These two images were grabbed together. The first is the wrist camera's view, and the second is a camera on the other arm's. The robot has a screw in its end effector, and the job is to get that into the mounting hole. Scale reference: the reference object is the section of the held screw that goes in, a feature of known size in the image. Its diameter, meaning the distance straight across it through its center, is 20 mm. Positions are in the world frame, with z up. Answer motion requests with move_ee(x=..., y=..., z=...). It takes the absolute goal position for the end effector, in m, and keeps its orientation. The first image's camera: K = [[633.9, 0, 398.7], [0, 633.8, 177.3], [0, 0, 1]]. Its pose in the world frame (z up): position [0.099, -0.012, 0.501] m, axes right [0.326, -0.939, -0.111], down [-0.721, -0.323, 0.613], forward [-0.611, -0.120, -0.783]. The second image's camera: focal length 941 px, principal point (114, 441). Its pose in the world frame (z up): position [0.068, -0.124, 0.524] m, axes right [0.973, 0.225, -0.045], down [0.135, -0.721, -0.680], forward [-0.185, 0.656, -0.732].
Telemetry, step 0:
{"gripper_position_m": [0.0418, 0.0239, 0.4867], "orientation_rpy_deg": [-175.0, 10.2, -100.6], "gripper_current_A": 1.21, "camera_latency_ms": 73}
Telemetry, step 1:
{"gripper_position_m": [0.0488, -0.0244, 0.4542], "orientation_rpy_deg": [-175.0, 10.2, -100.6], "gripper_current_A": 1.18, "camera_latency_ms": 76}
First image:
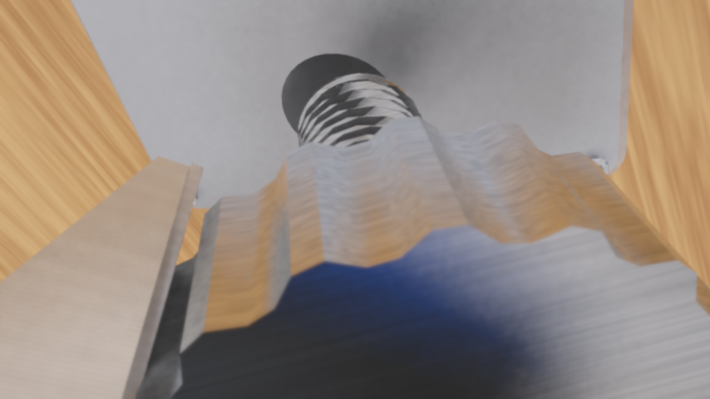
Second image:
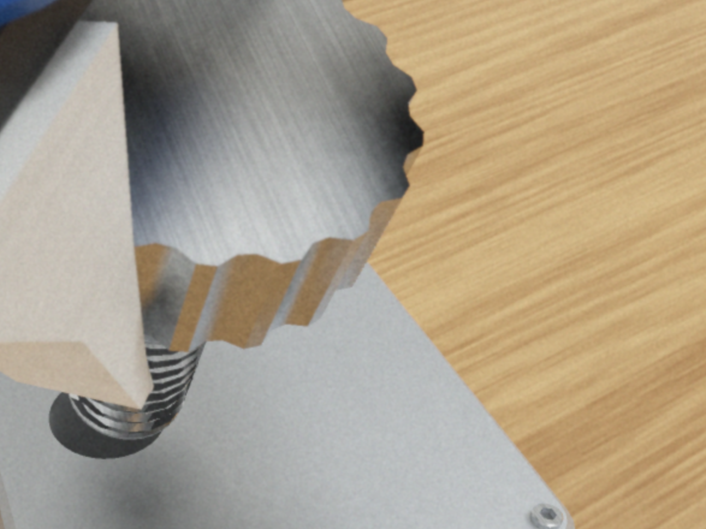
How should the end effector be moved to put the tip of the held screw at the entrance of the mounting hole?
move_ee(x=0.0442, y=-0.0203, z=0.4433)
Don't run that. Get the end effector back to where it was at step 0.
move_ee(x=0.0418, y=0.0239, z=0.4867)
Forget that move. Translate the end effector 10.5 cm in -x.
move_ee(x=-0.0562, y=-0.0244, z=0.4542)
